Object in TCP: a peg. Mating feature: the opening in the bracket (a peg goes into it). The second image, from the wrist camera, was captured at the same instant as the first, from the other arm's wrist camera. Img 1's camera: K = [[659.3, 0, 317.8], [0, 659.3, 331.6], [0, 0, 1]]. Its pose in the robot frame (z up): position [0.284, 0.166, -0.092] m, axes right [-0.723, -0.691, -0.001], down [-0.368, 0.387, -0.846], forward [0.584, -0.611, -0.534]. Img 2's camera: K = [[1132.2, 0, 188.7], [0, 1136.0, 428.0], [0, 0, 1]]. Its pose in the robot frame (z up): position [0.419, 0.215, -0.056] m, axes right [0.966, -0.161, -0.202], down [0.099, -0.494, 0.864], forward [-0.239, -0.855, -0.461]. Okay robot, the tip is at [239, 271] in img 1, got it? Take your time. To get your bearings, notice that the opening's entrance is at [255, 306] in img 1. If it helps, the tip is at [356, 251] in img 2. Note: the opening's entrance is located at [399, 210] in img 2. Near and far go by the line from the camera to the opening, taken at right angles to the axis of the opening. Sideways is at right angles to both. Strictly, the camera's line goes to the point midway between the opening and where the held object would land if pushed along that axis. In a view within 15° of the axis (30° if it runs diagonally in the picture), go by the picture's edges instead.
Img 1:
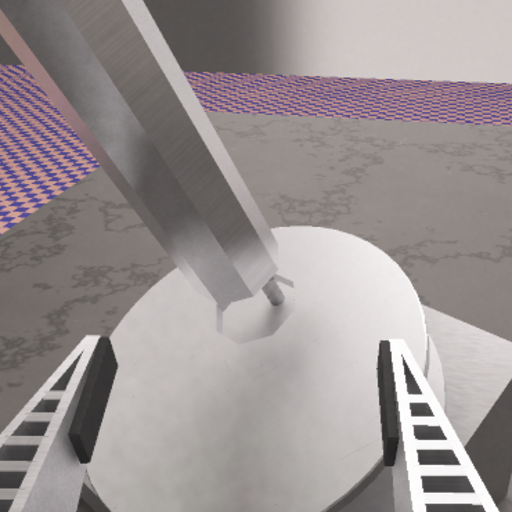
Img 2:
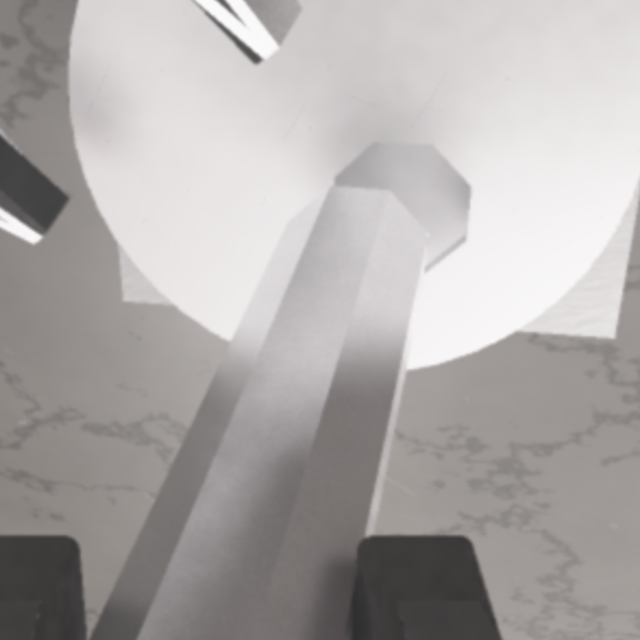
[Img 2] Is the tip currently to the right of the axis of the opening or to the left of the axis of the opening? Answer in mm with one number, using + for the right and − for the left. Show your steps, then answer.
Tip at [356, 251], opening at [399, 210]
Gap along the axis ≈ 17.7 mm
Pushed straight in, it lands at [370, 208]
Its miss has a component of 27.9 px to the left
Scale that way ≈ 5.96 px/mm
Offset = 27.9 / 5.96 = 4.7 mm
=> -4.7
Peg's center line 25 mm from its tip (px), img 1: [192, 198]
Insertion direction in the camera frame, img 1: [0.32, 0.57, 0.76]
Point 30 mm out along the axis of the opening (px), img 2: [377, 287]
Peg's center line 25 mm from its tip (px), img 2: [332, 324]
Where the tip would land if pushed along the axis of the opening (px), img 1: [266, 312]
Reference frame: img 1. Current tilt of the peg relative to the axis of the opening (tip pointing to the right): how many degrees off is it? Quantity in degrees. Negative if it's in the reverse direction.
0
